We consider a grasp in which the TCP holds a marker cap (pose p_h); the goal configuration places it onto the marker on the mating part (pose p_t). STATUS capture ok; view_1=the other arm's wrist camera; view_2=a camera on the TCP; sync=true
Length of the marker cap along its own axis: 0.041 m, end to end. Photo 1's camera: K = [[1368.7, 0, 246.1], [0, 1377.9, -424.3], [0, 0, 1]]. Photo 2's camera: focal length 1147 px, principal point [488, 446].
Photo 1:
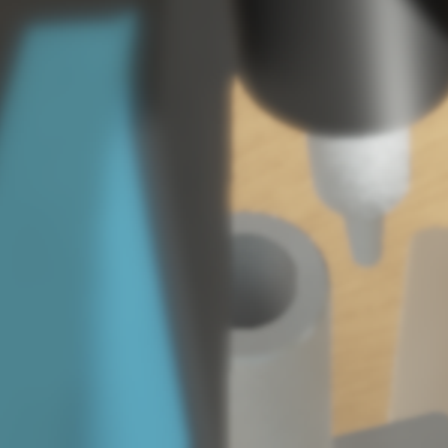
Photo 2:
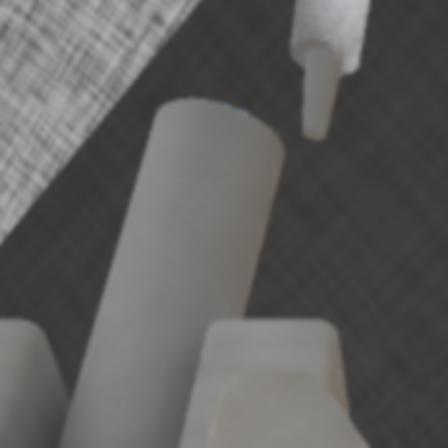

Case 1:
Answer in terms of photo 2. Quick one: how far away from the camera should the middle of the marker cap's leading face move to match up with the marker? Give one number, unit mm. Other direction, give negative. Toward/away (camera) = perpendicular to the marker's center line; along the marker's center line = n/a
-2.1
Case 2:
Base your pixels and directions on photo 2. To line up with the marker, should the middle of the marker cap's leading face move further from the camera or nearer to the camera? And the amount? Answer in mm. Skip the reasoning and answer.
Nearer, 2.1 mm
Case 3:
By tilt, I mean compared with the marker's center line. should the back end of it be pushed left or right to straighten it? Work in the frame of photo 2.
right
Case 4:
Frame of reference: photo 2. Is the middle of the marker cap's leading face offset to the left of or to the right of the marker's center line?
Left
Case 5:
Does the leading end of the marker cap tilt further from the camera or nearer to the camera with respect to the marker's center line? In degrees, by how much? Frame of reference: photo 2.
Further, 3 degrees
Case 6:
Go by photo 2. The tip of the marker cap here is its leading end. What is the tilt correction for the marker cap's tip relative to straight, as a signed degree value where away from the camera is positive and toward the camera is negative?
-3°
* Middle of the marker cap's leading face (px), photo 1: [243, 280]
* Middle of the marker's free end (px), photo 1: [367, 253]
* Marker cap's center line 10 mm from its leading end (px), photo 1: [247, 391]
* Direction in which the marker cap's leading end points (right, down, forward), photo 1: [-0.03, -0.92, -0.40]
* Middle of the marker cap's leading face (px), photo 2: [221, 134]
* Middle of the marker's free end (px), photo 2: [313, 134]
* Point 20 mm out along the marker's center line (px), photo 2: [281, 361]
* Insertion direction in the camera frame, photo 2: [0.10, -0.97, 0.20]
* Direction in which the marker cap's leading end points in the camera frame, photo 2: [0.18, -0.95, 0.27]
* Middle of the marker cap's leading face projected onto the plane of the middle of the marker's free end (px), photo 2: [223, 126]
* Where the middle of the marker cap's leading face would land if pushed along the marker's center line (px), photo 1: [242, 272]
